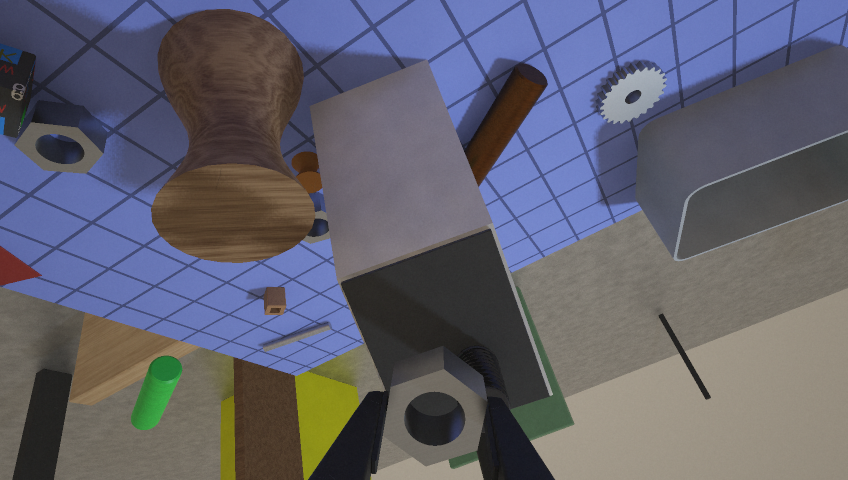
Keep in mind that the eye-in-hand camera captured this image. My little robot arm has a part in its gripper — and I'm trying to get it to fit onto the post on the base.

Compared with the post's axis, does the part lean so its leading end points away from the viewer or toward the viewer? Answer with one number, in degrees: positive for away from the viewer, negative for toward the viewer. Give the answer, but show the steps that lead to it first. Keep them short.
Leading end at (434, 391)
10 mm back along its center line: (434, 407)
If it were straight, that would be at (434, 406)
The difference has a component of 0.9 px away from the viewer
At about 2.64 px/mm, that's 0.9 / 2.64 = 0.3 mm
Its rear end leans asin(0.3 / 10) = 2° that way, so its leading end points toward the viewer
Answer: -2
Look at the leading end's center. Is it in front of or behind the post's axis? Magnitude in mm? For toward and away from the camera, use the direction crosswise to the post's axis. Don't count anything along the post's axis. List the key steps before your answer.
Leading end at (434, 391), post at (484, 410)
Gap along the axis ≈ 2.5 mm
Pushed straight on, it lands at (434, 387)
Its miss has a component of 27.0 px toward the viewer
Scale that way ≈ 2.46 px/mm
Offset = 27.0 / 2.46 = 11.0 mm
Answer: 11.0 mm in front
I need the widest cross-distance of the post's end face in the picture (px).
49
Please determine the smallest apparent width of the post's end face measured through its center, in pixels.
44
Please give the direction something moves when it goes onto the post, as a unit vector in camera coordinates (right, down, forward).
[0.02, -0.21, 0.98]
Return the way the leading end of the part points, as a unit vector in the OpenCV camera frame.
[0.02, -0.24, 0.97]
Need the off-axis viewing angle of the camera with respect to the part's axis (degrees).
31
